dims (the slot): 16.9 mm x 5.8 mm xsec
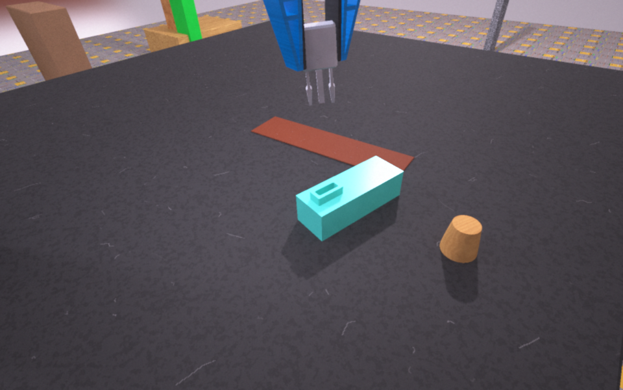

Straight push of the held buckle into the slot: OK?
No. Swing the held buckle's back end 4° right and 4° away from the camera, pivoting on its bottom. Twist it 35° counterclockwise, as seen from its back end. Move the held buckle 3 mm right and 6 mm toward the camera. Then guide it straight in.
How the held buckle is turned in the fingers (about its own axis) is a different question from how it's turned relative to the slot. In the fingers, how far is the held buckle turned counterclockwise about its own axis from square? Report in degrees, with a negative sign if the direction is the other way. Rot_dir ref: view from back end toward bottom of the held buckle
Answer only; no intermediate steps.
-31
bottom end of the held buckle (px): [321, 102]
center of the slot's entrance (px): [326, 188]
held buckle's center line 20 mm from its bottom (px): [318, 67]
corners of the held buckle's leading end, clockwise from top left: [309, 101], [333, 98], [334, 102], [309, 105]
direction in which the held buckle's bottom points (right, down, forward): [0.10, 0.73, 0.67]
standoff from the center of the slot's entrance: 59 mm
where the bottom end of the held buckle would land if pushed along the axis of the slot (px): [322, 183]
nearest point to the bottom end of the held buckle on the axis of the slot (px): [326, 106]
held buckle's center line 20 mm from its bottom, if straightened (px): [321, 66]
